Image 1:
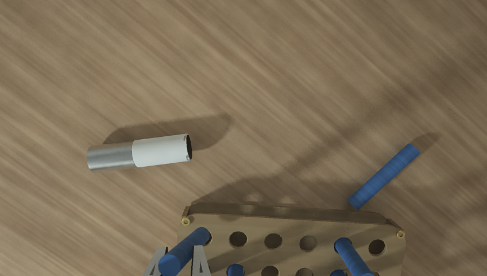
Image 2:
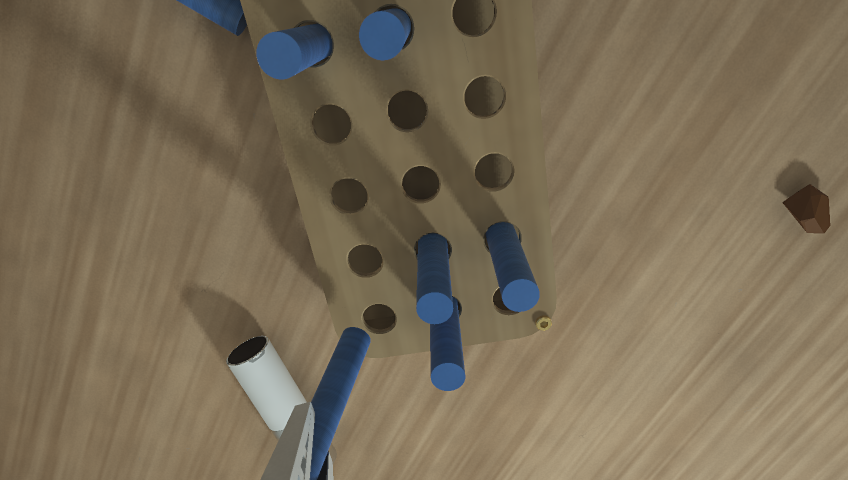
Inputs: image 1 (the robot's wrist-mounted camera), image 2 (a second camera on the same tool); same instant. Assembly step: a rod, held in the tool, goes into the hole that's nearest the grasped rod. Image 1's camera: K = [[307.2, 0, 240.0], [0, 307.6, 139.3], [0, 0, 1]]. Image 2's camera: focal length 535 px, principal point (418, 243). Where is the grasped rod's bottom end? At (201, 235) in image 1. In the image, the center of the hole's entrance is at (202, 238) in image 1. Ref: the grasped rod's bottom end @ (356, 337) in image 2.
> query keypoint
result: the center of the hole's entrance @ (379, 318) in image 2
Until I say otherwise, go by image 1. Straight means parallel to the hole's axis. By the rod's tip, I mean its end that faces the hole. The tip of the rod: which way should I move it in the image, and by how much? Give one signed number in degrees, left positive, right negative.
11°

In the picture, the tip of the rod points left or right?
right

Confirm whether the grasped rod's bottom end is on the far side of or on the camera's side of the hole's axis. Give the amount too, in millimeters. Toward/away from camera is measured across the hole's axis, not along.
7.1 mm to the camera's side

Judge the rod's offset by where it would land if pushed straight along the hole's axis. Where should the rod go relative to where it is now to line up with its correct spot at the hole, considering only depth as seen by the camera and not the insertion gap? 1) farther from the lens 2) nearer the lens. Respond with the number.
1

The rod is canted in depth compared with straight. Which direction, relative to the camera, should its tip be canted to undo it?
Toward the camera

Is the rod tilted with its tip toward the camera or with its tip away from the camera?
It's tilted 12° with its tip away from the camera.
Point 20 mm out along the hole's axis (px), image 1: (199, 254)
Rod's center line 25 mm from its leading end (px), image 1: (190, 246)
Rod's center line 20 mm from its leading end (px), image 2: (337, 383)
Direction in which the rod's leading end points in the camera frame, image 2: [0.21, -0.57, 0.79]
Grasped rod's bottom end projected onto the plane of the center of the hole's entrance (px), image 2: (359, 322)
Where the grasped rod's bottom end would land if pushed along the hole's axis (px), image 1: (203, 227)

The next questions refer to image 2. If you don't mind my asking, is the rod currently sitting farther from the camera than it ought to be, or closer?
farther

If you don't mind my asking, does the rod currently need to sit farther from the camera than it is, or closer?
closer

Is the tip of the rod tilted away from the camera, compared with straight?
No

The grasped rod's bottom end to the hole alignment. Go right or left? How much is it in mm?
6.6 mm right

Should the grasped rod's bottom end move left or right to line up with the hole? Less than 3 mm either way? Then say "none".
Right
